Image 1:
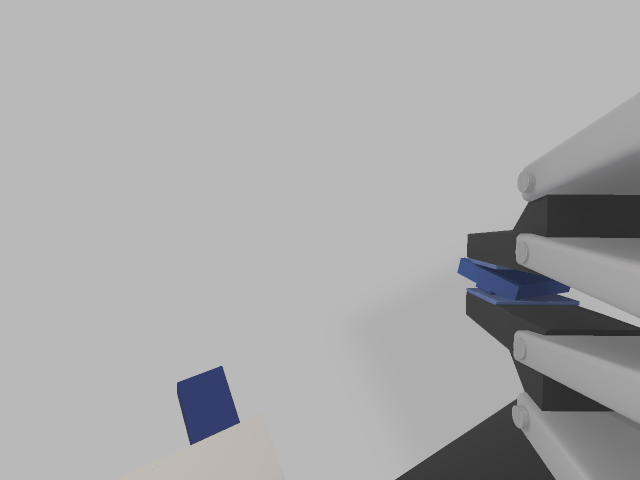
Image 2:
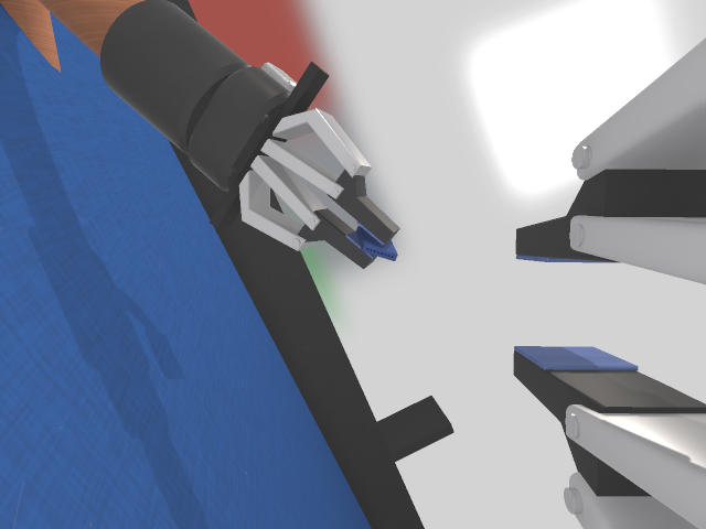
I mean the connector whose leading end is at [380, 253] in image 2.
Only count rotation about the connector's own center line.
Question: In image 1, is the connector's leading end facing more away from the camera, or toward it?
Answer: away
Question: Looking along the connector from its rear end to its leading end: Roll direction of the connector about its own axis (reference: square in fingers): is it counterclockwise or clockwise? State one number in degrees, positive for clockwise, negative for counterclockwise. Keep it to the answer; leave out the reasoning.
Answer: 16
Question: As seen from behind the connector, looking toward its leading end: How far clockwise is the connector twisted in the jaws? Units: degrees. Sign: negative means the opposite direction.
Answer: 16
